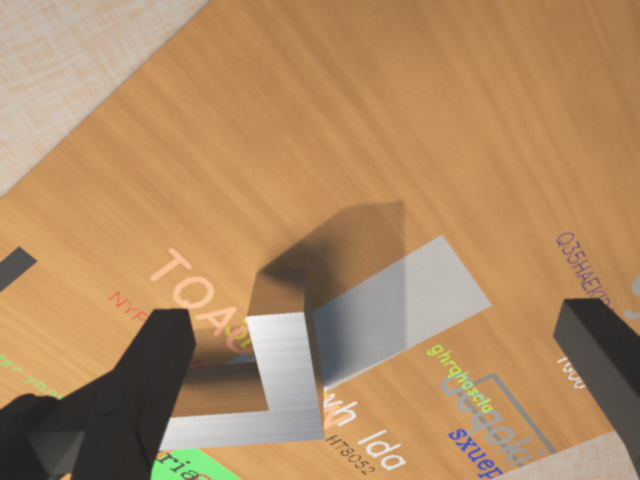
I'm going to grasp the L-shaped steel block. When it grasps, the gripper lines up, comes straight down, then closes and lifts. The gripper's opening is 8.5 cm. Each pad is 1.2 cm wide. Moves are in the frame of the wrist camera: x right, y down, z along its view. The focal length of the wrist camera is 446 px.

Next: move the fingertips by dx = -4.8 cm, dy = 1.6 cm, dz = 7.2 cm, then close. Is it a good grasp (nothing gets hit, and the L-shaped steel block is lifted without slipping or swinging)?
No.

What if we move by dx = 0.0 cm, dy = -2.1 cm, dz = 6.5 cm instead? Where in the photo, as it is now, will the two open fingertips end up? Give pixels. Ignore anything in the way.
(241, 238) and (465, 232)

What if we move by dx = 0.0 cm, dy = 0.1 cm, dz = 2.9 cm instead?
(219, 311) and (504, 303)

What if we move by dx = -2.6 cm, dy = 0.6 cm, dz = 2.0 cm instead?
(121, 335) and (425, 328)

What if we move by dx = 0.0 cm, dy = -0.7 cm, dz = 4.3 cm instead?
(229, 282) and (488, 275)

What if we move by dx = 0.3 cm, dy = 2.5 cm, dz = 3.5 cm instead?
(235, 383) and (507, 377)

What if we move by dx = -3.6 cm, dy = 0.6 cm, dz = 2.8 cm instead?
(100, 327) and (385, 321)

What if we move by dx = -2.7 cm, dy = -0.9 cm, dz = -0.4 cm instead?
(69, 292) and (447, 282)

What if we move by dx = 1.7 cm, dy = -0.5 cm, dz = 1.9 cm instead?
(272, 295) and (581, 287)
